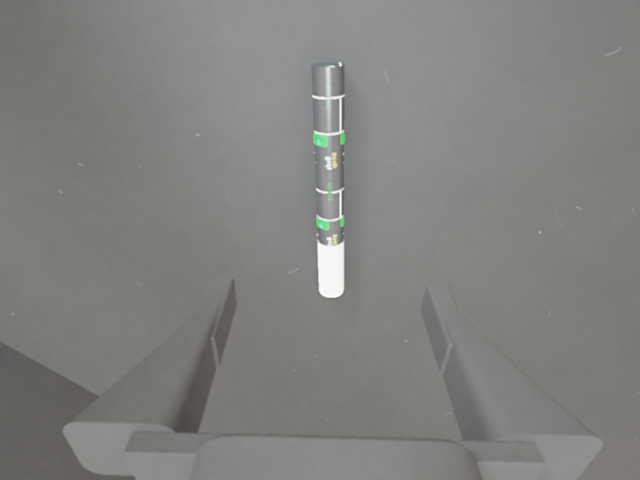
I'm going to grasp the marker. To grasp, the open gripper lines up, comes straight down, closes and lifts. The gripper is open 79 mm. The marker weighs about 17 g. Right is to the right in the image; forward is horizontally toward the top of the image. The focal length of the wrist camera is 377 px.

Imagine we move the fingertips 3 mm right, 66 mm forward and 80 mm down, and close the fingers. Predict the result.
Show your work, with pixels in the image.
Open fingertips: [257, 88] and [413, 94]
Their height above the table: 6 mm
Way in: clear.
The fingers overlap it by 11 mm from their tips.
Width at the pads: 15 mm
Once gripped, the pads press on it head-on.
Weight: about 17 g
Center of mass: [330, 196], 57 mm horizontally from the middle of where it's gripped
The pads can hold that.
Answer: It's held firmly, and lifts cleanly.

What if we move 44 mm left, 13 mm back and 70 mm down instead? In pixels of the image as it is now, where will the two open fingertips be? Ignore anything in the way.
[188, 232] and [320, 237]

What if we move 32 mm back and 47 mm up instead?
[220, 447] and [439, 453]

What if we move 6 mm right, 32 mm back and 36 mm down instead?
[266, 295] and [410, 300]

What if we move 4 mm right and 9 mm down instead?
[247, 278] and [426, 284]

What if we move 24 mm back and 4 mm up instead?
[240, 339] and [417, 345]

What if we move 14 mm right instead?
[268, 292] and [455, 298]

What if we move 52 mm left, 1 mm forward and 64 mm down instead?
[166, 216] and [305, 221]
